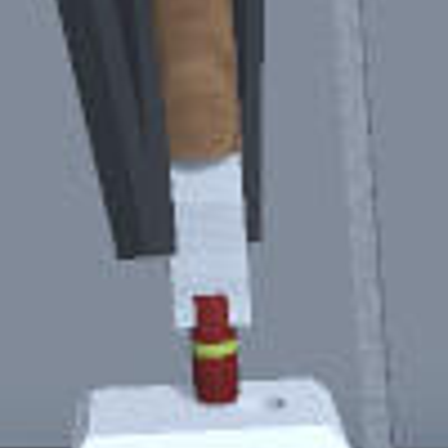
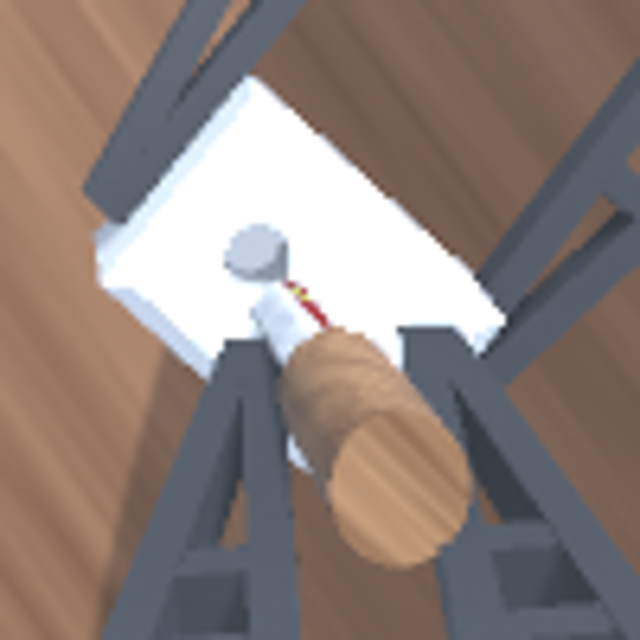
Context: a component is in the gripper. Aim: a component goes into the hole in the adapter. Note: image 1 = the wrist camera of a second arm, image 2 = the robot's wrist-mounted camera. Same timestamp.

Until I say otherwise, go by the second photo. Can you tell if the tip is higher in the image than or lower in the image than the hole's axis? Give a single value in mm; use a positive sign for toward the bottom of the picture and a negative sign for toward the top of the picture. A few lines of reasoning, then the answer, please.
Tip at (284, 309), hole at (257, 258)
Gap along the axis ≈ 0.3 mm
Pushed straight in, it lands at (283, 308)
Its miss has a component of 50.5 px toward the bottom of the picture
Scale that way ≈ 14.22 px/mm
Offset = 50.5 / 14.22 = 3.6 mm
Answer: 3.6

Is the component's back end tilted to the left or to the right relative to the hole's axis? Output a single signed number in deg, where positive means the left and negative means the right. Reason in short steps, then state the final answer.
Tip at (284, 309)
30 mm back along its center line: (356, 420)
If it were straight, that would be at (337, 433)
The difference has a component of 18.9 px to the right
At about 16.12 px/mm, that's 18.9 / 16.12 = 1.2 mm
Its back end leans asin(1.2 / 30) = 2° that way, so its tip points to the left
Answer: -2

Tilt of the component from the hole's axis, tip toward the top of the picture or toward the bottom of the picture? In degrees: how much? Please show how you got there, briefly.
Tip at (284, 309)
30 mm back along its center line: (356, 420)
If it were straight, that would be at (337, 433)
The difference has a component of 12.3 px toward the top of the picture
At about 17.36 px/mm, that's 12.3 / 17.36 = 0.7 mm
Its back end leans asin(0.7 / 30) = 1° that way, so its tip points toward the bottom of the picture
Answer: 1° down
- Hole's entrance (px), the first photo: (258, 404)
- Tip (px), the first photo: (217, 398)
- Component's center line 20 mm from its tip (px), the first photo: (202, 187)
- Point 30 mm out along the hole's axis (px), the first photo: (239, 83)
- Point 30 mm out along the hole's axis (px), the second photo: (305, 371)
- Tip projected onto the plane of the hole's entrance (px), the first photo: (217, 401)
